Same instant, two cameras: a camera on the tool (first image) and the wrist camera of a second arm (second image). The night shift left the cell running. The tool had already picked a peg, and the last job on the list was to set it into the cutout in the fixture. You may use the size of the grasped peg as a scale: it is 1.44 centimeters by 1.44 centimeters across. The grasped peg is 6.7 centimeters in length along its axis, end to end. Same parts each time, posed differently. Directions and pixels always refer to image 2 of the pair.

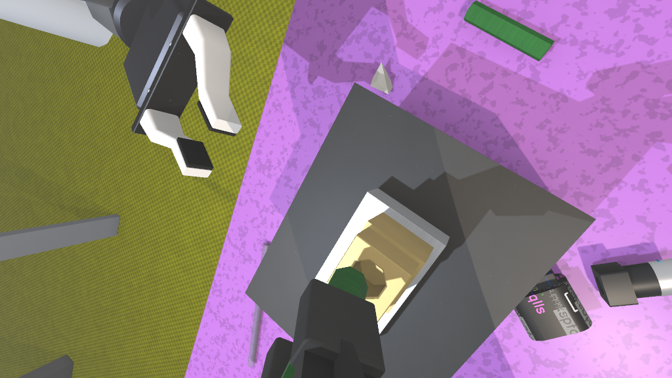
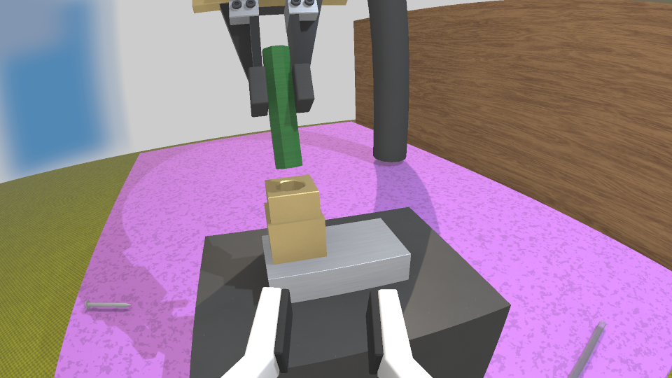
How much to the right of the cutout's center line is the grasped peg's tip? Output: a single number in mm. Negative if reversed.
0.2

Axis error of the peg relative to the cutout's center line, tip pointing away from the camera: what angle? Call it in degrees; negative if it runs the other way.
-13

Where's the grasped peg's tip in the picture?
[289, 167]

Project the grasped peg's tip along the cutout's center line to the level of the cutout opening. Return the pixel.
[290, 187]

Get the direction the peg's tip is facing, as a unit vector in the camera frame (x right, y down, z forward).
[0.11, 0.98, 0.17]

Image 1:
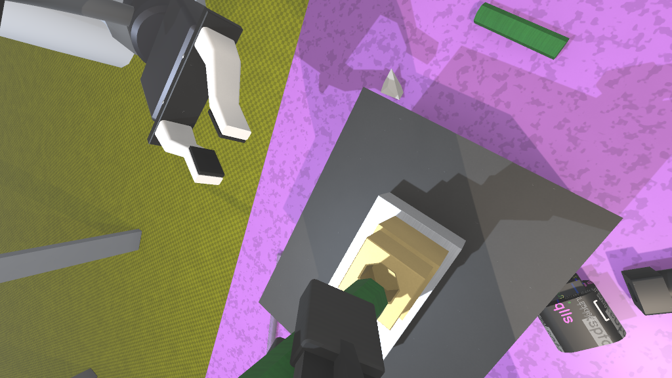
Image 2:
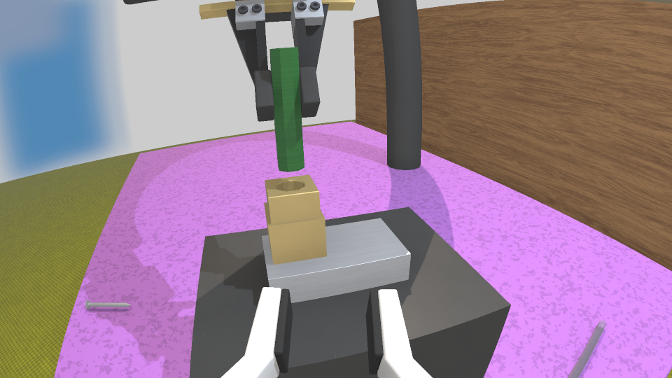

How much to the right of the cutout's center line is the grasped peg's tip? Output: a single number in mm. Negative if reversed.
1.4

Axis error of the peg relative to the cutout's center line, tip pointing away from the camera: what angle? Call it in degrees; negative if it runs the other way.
0

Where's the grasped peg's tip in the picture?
[291, 167]

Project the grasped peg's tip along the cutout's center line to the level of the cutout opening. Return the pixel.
[292, 184]

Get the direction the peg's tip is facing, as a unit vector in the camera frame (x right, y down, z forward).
[0.03, 0.93, 0.38]

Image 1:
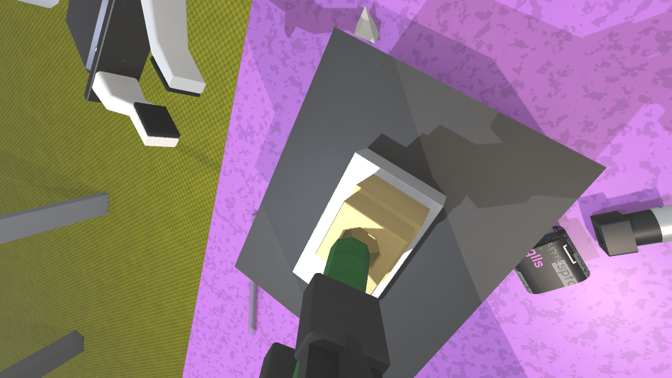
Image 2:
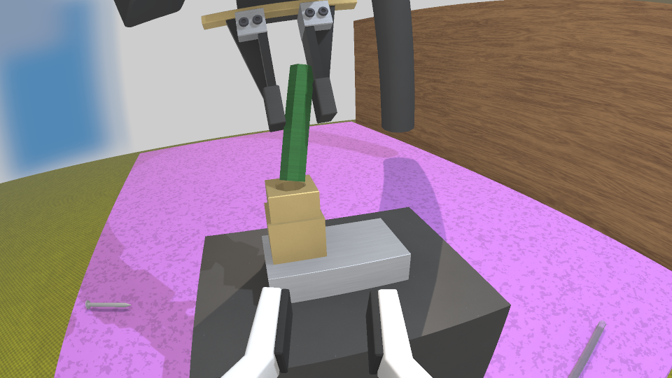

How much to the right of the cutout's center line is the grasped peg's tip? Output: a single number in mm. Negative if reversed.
1.2

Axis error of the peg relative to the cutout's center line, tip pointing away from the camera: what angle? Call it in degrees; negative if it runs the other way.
-20

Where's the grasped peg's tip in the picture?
[292, 180]

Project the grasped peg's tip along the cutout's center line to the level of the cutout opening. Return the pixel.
[292, 185]

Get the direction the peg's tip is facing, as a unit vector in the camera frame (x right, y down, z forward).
[-0.08, 1.00, 0.02]

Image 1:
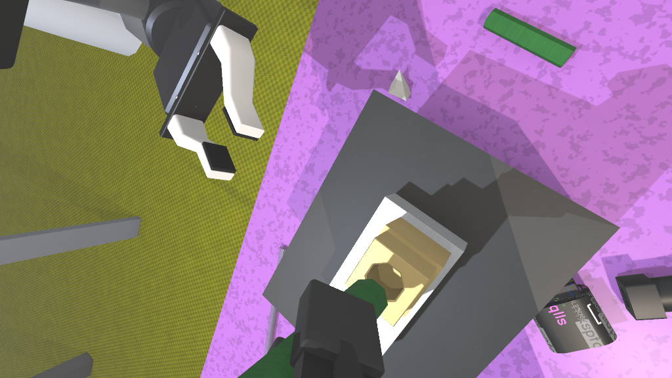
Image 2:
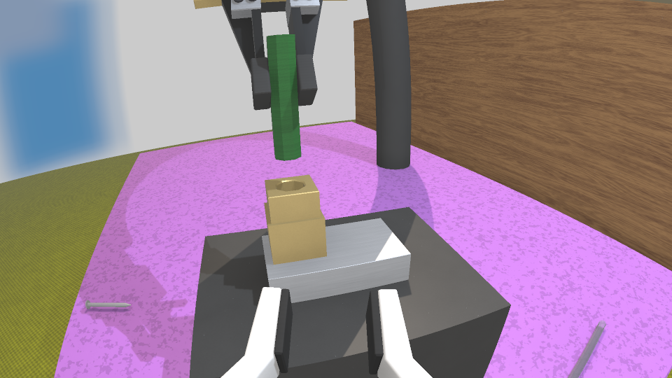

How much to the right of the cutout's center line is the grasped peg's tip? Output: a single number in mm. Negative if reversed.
0.0

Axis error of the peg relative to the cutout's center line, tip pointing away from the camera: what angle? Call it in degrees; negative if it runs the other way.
0

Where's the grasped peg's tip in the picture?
[287, 156]

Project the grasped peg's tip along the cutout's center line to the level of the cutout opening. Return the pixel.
[290, 185]

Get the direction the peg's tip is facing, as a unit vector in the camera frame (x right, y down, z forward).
[0.03, 0.92, 0.38]
